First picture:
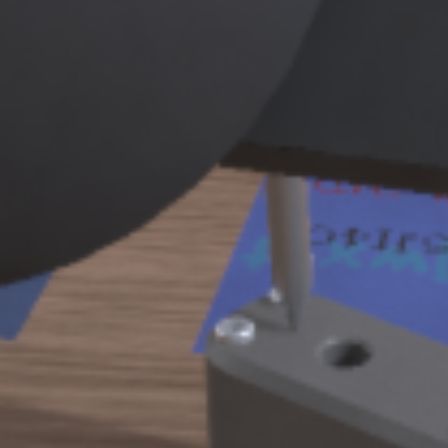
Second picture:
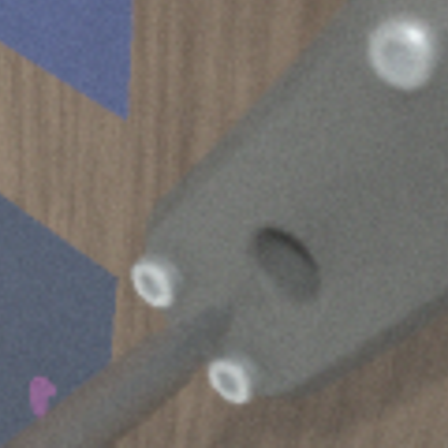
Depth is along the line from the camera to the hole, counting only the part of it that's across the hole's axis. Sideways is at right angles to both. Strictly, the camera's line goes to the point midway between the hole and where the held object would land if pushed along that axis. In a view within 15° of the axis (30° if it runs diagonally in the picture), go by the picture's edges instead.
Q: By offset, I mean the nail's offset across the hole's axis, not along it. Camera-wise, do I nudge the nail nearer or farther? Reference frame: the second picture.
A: nearer
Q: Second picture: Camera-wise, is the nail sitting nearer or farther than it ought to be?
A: farther
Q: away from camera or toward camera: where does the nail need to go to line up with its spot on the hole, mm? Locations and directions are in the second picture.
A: toward camera, 7.8 mm
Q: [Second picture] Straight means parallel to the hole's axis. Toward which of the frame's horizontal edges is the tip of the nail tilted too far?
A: Toward the top edge
